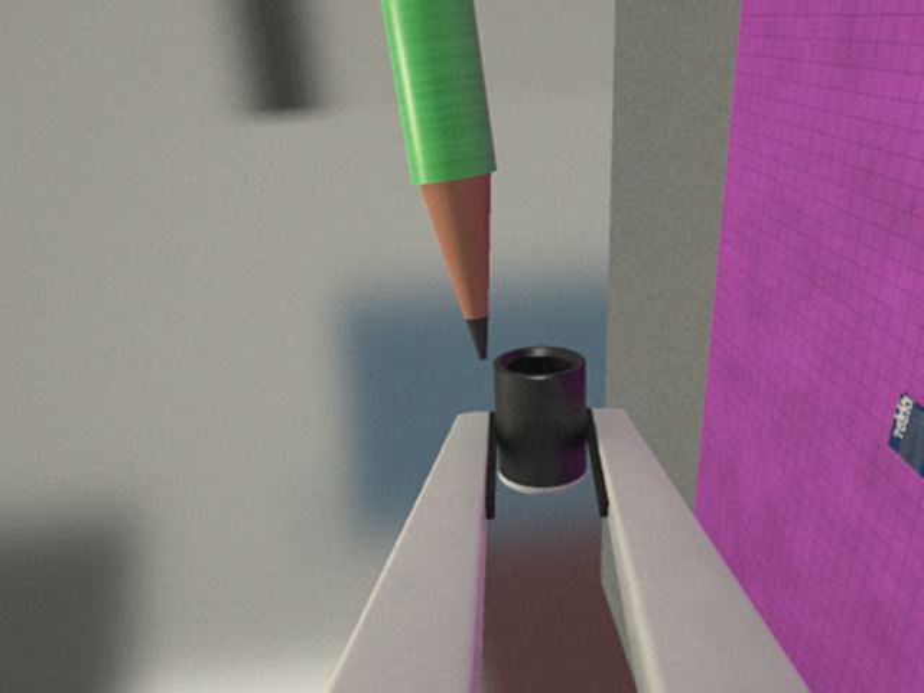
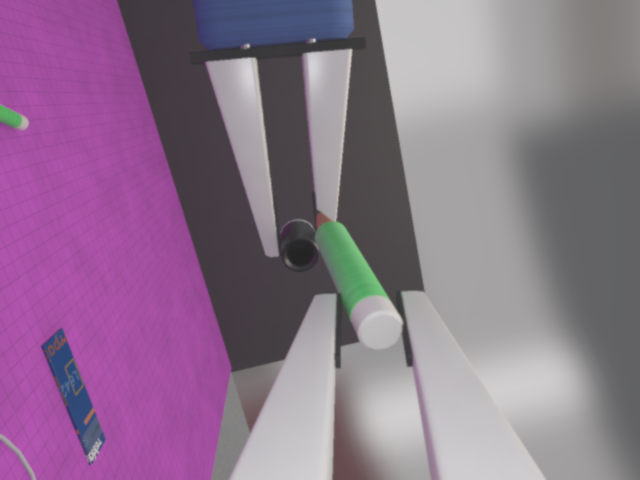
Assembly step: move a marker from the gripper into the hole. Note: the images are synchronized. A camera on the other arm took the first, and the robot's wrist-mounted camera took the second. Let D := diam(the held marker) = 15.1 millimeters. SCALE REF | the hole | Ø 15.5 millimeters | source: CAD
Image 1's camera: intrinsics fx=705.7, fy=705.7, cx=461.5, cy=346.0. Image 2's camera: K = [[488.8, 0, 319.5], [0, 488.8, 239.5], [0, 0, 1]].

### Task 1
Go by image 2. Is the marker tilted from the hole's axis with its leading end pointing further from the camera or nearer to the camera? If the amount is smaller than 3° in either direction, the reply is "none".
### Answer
none
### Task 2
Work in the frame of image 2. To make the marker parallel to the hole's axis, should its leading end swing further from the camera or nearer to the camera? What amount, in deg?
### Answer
1° further
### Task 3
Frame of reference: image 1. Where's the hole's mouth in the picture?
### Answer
[538, 360]
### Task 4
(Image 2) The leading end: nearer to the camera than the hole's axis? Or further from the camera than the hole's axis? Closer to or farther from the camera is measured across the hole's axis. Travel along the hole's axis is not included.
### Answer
nearer
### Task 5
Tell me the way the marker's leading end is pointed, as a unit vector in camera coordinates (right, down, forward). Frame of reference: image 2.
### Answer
[-0.19, -0.40, 0.90]
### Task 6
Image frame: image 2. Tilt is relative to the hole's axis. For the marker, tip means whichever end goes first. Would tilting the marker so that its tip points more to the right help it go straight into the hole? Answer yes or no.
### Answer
yes
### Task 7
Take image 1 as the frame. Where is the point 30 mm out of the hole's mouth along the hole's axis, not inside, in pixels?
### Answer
[534, 232]
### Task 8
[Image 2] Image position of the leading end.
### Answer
[317, 211]
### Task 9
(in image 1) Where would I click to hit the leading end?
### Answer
[483, 358]
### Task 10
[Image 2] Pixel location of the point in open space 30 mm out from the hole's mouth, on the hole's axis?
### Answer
[303, 280]
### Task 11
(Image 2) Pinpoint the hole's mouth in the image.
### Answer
[300, 255]
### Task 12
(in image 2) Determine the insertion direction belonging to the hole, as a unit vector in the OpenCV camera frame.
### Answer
[-0.10, -0.39, 0.92]
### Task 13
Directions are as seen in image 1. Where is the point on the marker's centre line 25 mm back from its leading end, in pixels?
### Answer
[463, 228]
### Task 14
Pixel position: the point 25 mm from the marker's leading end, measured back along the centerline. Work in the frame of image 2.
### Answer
[327, 229]
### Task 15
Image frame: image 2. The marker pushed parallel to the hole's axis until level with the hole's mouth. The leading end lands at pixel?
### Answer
[315, 203]
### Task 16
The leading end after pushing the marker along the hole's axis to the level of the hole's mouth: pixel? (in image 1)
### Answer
[486, 414]
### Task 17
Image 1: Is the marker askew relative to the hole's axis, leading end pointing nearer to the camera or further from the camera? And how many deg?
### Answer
1° nearer
